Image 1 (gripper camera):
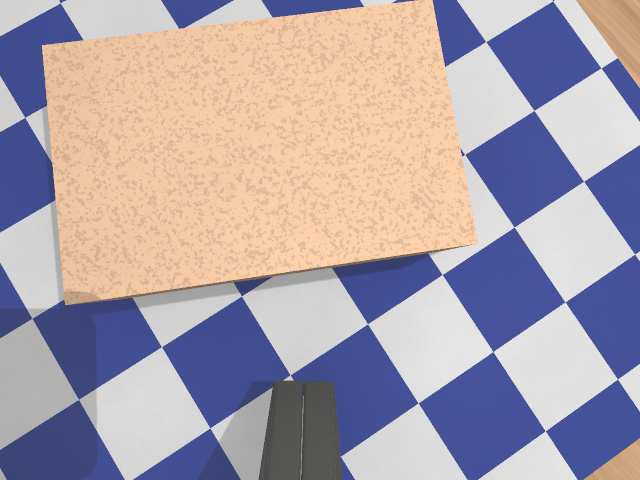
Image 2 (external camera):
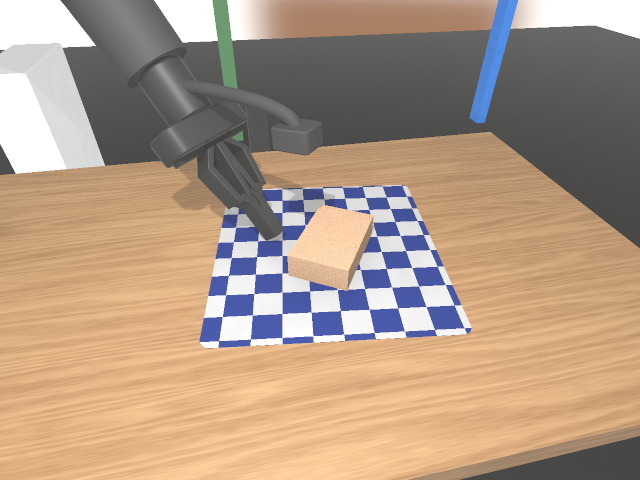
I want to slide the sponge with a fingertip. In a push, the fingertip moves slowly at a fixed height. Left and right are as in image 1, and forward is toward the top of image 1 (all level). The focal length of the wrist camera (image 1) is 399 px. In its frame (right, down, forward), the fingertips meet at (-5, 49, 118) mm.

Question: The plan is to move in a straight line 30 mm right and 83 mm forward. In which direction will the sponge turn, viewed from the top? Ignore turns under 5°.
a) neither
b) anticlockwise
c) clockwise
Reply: b
